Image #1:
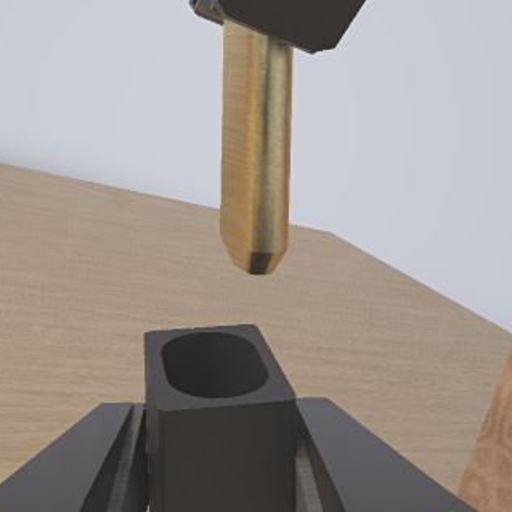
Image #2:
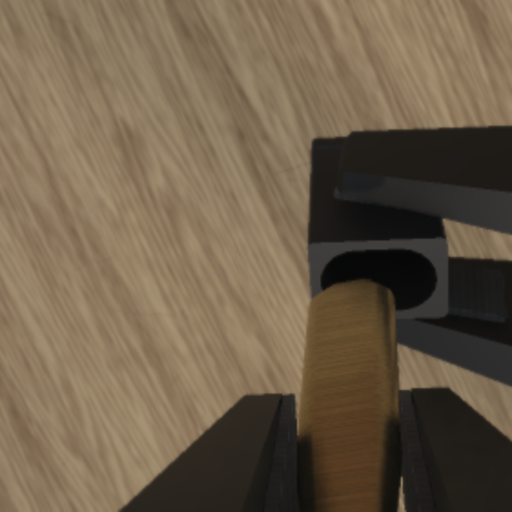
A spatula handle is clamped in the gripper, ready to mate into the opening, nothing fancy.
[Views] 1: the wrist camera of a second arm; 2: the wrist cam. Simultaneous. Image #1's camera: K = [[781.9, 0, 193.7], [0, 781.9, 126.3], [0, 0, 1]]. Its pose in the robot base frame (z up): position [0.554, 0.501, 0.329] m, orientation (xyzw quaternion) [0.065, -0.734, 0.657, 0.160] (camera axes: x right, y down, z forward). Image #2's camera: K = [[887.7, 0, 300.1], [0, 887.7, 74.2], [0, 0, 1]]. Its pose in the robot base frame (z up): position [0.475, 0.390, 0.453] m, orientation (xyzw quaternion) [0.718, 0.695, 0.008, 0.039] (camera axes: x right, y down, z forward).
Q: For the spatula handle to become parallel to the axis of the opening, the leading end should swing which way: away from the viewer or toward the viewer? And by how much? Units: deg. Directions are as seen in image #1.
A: Away, 2 degrees
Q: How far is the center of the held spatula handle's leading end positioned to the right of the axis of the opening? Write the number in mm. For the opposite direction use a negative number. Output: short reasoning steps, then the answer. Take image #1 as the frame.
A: Leading end at (252, 266), opening at (212, 362)
Gap along the axis ≈ 11.9 mm
Pushed straight in, it lands at (253, 344)
Its miss has a component of 40.7 px to the right
Scale that way ≈ 6.86 px/mm
Offset = 40.7 / 6.86 = 5.9 mm
So: 5.9
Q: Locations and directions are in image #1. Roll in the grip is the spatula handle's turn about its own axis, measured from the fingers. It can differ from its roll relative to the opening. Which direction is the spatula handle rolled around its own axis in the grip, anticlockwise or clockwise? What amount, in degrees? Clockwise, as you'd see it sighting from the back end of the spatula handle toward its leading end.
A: Anticlockwise, 11 degrees
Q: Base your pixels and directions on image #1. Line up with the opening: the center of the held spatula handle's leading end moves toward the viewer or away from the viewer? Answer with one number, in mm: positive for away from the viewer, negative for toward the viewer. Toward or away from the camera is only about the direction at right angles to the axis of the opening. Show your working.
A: Image #1: leading end at (252, 266), opening at (212, 362)
Image #2: leading end at (351, 291), opening at (378, 280)
Let g be the gap along the axis, d the offset away from image #1's camera, and s the offset to the right in image #1
s ≈ 5.9 mm
In image #1 it looks 13.4 mm out along the axis: 0.91 g + 0.41 d - 0.01 s = 13.4
In image #2 it looks -4.8 mm across the axis (right is positive): -0.98 d + 0.22 s = -4.8
Solving: g = 12.0 mm, d = 6.2 mm
So: -6.2
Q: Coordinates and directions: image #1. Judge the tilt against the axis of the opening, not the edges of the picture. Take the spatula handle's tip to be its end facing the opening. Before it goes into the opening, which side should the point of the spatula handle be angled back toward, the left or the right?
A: It should be angled back toward the right.
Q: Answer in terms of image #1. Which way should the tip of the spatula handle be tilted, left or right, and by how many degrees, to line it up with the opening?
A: Right, 2 degrees
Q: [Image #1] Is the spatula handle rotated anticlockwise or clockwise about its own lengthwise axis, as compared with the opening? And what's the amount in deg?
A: Anticlockwise, 11 degrees
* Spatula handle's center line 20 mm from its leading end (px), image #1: (255, 132)
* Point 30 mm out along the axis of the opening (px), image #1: (209, 153)
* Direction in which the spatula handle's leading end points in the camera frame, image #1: [-0.01, 1.00, 0.10]
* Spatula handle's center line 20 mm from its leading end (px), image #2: (350, 369)
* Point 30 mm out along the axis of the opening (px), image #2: (388, 398)
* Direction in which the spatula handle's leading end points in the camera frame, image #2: [0.06, -0.37, 0.93]
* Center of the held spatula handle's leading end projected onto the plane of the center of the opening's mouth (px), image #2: (350, 251)
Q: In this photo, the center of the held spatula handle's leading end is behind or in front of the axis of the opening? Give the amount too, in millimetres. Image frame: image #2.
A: In front, 7.0 mm
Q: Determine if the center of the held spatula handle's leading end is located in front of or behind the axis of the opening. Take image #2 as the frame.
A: In front
